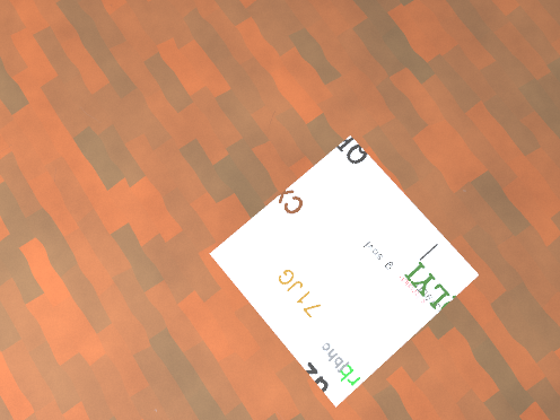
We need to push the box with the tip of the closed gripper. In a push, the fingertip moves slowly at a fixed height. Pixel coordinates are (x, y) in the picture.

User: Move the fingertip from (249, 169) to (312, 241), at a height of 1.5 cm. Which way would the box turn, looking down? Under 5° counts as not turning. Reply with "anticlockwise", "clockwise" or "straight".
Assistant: straight
